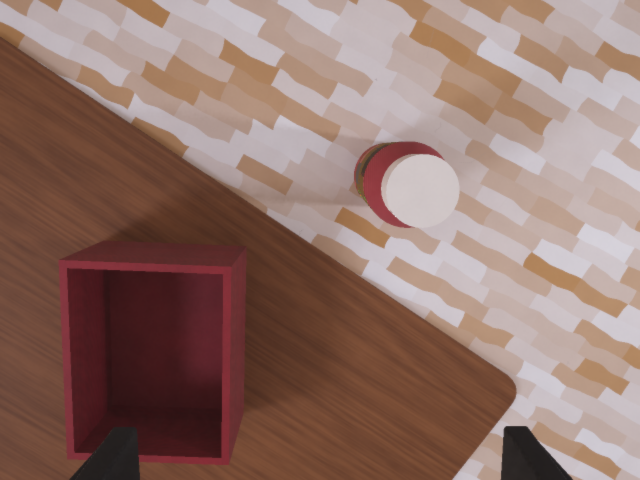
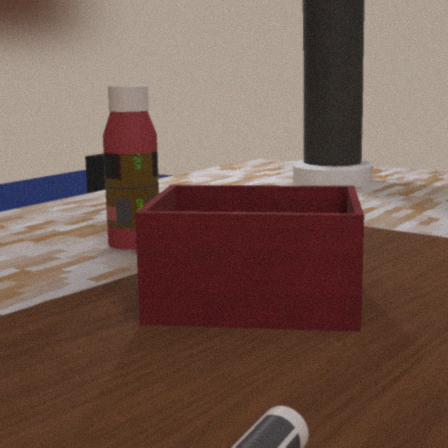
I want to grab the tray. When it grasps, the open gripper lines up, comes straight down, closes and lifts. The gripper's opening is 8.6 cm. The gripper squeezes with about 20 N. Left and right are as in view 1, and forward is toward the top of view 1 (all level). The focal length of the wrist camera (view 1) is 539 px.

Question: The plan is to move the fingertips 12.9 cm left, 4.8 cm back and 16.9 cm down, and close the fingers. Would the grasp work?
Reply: Yes

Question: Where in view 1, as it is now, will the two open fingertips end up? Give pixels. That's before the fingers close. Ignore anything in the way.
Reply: (14, 369) and (167, 369)

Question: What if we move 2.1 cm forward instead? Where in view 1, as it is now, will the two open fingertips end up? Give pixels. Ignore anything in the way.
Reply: (135, 385) and (505, 384)

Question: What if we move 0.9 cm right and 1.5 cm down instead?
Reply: (193, 435) and (518, 434)

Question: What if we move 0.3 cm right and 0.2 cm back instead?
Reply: (151, 476) and (510, 475)
